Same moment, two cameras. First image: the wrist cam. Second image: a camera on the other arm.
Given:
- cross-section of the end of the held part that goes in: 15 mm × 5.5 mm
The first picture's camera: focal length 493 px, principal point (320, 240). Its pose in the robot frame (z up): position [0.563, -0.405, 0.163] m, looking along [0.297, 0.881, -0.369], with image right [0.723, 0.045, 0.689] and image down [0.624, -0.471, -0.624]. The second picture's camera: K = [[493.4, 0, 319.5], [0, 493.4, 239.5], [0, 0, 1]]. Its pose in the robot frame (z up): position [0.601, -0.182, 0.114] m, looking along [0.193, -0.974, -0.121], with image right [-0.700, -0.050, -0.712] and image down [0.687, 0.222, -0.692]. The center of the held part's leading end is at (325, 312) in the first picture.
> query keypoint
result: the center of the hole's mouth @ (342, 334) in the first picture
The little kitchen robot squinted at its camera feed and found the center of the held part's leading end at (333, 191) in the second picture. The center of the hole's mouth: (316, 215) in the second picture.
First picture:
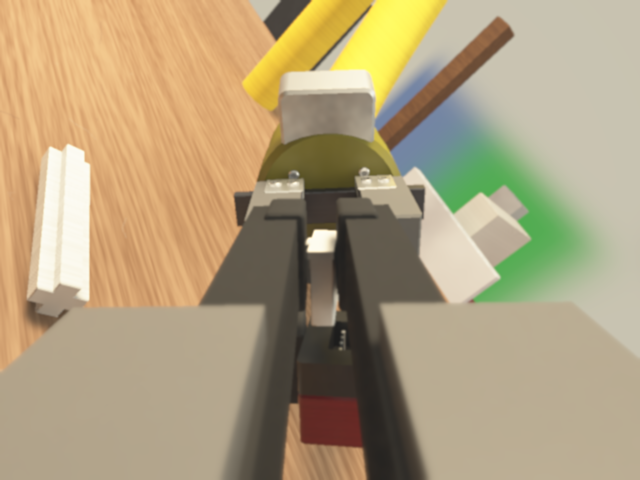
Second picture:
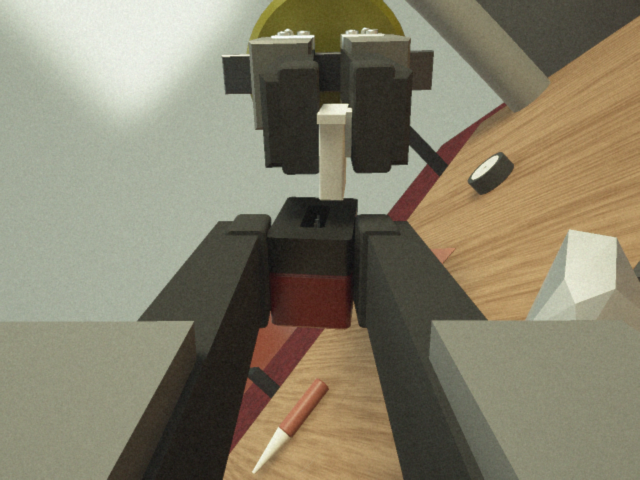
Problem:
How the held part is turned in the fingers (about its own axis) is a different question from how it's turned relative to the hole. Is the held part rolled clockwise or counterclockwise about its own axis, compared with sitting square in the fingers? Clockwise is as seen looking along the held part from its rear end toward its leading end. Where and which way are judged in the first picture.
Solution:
clockwise
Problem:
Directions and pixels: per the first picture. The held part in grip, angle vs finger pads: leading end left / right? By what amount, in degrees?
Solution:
1 deg right
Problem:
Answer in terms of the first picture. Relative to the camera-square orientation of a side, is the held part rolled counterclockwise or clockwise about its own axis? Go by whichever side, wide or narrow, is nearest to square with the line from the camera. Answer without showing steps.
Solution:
clockwise
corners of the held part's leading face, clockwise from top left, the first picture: (317, 300), (337, 300), (333, 326), (311, 326)
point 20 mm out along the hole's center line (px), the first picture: (341, 262)
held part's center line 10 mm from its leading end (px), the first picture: (324, 276)
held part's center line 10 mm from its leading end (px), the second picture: (333, 150)
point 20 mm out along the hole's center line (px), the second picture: (314, 135)
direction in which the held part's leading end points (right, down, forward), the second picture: [0.01, 0.92, 0.39]
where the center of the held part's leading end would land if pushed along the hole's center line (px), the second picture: (333, 215)
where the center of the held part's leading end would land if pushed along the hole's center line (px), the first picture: (325, 334)
